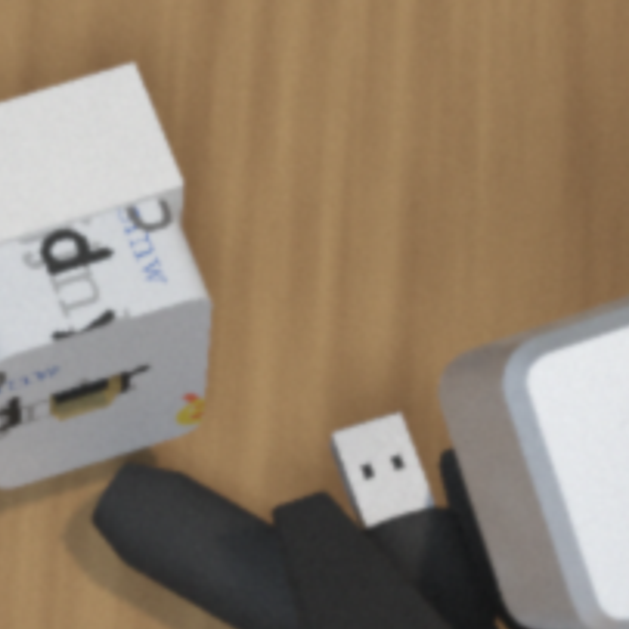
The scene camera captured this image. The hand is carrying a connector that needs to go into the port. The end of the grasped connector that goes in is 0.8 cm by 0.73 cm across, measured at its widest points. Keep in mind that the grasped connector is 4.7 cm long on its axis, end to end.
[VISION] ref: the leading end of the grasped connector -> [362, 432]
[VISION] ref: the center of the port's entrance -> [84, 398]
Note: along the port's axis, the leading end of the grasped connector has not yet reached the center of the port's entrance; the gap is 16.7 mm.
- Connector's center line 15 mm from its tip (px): [407, 552]
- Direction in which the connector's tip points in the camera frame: [-0.29, -0.90, 0.32]
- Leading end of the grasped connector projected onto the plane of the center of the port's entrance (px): [310, 308]
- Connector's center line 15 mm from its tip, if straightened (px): [410, 547]
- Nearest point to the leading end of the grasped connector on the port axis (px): [133, 523]

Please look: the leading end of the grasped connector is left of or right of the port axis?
Right

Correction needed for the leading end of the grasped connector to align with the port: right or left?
Left

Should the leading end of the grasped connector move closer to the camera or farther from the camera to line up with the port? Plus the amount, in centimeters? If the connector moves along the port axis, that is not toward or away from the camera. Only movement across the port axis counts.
0.0 cm

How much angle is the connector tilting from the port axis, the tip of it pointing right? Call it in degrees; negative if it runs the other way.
+2

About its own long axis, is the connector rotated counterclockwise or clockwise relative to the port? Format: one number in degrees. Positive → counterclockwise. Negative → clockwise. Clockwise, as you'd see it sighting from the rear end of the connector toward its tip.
+1
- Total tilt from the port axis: 6 degrees
